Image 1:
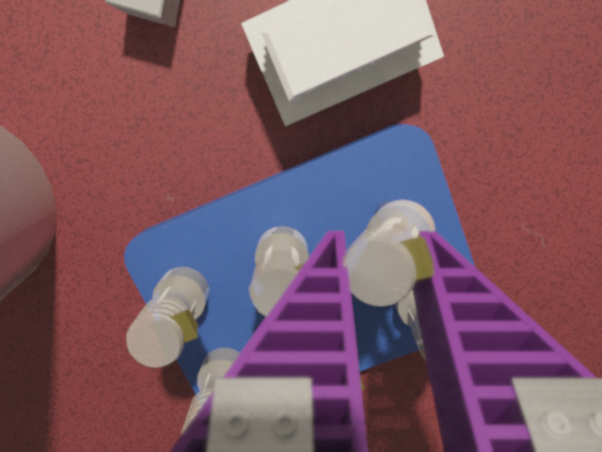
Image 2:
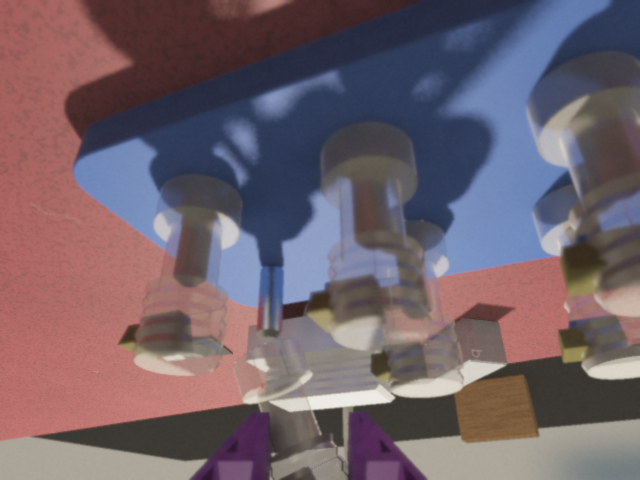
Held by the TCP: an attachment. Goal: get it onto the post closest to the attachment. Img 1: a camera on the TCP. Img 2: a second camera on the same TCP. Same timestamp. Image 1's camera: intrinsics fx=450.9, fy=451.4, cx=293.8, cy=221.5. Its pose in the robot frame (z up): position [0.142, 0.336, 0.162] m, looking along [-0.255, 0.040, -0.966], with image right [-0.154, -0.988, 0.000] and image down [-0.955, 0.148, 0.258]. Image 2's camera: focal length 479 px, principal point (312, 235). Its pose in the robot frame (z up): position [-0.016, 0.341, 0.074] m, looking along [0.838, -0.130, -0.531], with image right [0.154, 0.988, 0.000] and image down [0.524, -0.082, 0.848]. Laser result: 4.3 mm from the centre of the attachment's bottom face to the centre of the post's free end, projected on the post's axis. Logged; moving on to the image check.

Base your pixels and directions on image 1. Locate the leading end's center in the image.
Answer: (402, 230)
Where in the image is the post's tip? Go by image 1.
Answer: (398, 225)
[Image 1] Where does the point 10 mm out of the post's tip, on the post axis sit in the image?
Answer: (406, 235)
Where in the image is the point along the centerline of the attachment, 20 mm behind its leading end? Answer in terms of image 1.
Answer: (390, 250)
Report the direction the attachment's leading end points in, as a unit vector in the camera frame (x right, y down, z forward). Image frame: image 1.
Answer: [0.37, -0.23, 0.90]
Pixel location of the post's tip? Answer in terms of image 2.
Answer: (268, 339)
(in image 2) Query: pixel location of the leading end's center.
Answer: (266, 355)
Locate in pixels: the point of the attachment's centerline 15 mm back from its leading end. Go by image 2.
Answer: (287, 412)
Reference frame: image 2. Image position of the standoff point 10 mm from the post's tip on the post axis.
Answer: (266, 377)
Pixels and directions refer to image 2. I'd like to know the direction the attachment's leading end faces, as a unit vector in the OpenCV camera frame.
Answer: [-0.37, -0.79, 0.49]
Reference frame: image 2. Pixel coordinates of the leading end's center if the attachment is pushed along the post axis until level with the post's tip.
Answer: (267, 338)
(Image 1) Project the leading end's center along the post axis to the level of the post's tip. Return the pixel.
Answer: (399, 226)
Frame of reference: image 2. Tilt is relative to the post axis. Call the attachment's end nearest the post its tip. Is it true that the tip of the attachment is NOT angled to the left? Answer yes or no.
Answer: no
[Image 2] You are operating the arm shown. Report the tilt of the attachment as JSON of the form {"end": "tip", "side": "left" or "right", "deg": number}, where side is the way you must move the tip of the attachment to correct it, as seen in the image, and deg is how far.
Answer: {"end": "tip", "side": "right", "deg": 22}
